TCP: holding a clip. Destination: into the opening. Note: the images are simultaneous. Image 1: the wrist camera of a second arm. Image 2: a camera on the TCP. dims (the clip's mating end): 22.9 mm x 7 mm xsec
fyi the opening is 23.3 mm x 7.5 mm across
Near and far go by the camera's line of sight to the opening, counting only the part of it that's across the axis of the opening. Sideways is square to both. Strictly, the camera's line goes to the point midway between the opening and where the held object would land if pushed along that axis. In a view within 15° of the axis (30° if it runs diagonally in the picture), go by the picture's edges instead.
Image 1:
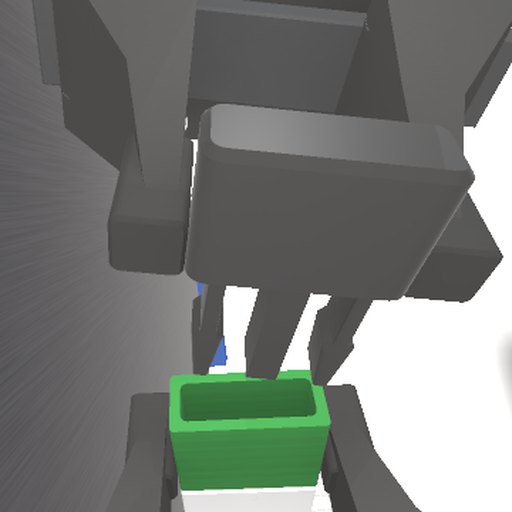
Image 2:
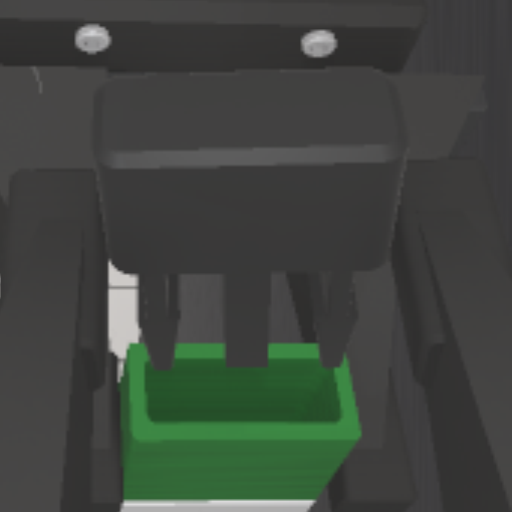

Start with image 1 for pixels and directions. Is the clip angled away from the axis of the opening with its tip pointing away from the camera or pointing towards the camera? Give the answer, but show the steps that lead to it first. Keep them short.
If it were straight, the clip would be seen about 36° from end-on
It's seen about 34° from end-on
Its back end leans 36 - 34 = 2° towards the camera, so its tip points away from the camera
Answer: Away

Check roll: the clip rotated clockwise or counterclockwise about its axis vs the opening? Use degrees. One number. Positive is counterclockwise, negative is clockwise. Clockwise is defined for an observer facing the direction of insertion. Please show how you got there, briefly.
Across its tip, its midline runs from (193, 354) to (324, 366)
Matched to the opening, that would run from (193, 357) to (323, 363)
So it's rolled about 3° clockwise
Answer: -3

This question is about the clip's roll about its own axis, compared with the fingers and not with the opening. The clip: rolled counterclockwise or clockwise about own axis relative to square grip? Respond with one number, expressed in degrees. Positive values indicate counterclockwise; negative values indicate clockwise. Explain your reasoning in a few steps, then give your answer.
Across its tip, its midline runs from (193, 354) to (324, 366)
Square in the fingers, that would run from (193, 354) to (324, 366)
So it's rolled about 0°
Answer: 0

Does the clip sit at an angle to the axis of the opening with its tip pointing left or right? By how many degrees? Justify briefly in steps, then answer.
Tip at (258, 360)
30 mm back along its center line: (307, 219)
If it were straight, that would be at (264, 207)
The difference has a component of 43.0 px right
At about 8.74 px/mm, that's 43.0 / 8.74 = 4.9 mm
Its back end leans asin(4.9 / 30) = 9° that way, so its tip points left
Answer: 9° left

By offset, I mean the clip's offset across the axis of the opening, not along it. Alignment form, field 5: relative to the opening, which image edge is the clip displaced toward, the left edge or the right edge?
Right edge

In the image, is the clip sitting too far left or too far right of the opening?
Right
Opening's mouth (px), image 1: (246, 399)
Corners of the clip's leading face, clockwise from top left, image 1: (194, 335), (320, 347), (327, 386), (192, 374)
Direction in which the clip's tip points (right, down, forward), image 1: [-0.08, 0.71, 0.70]
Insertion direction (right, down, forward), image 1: [0.08, 0.75, 0.65]
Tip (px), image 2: (244, 337)
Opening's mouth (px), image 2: (242, 390)
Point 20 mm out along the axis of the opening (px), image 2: (273, 319)
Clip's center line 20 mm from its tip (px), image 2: (244, 241)
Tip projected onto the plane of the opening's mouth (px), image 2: (226, 381)
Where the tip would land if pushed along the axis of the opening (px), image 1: (257, 404)
